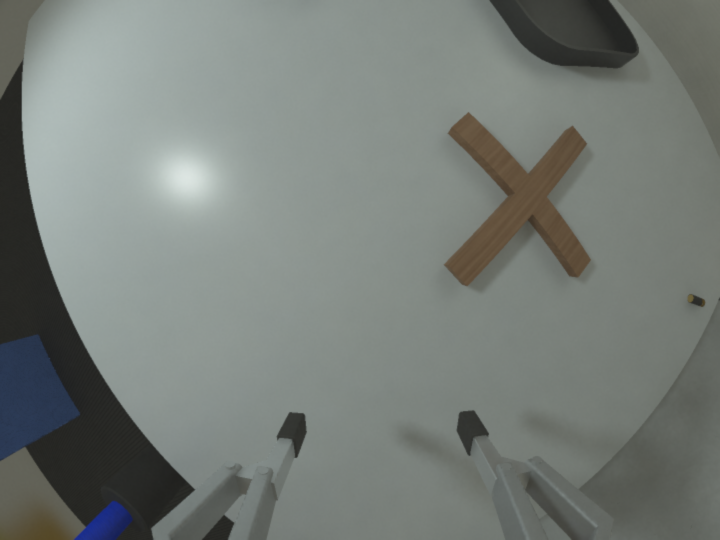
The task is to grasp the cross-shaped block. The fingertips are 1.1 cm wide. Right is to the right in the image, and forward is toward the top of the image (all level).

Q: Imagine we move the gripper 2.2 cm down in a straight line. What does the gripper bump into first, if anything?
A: Nothing
